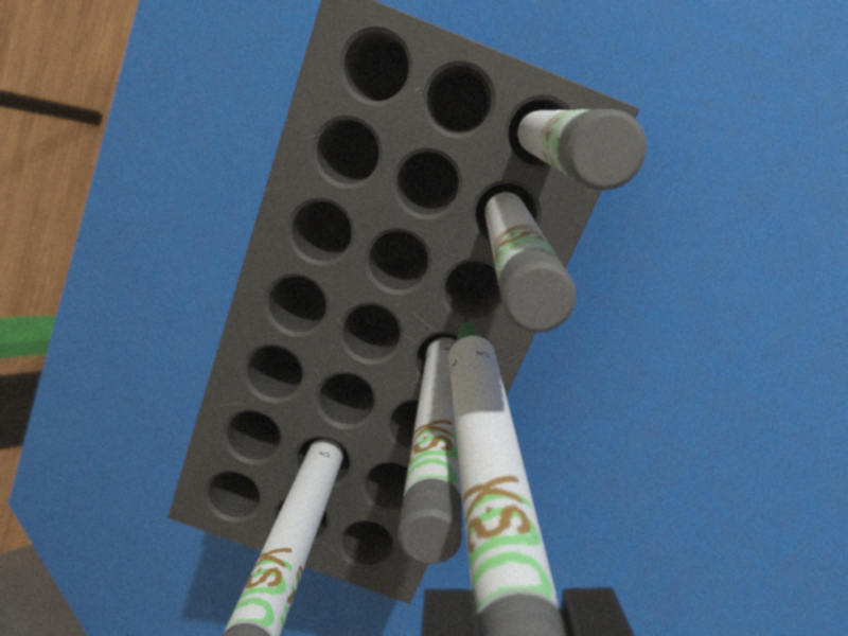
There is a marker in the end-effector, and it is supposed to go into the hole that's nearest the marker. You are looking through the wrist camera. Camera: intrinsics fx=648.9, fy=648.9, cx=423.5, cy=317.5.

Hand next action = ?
Tilt the marker's tail end 4 deg left and 5 deg toward the camera, pivoting on its leading end. Move the marker 0.0032 m right and 0.0066 m toward the camera. Then slide it straight in.
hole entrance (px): (474,291)
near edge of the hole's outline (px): (473,262)
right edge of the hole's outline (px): (504,290)
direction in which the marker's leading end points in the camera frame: [-0.01, -0.38, 0.93]
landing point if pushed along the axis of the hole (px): (465,309)
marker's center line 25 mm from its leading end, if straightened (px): (465,343)
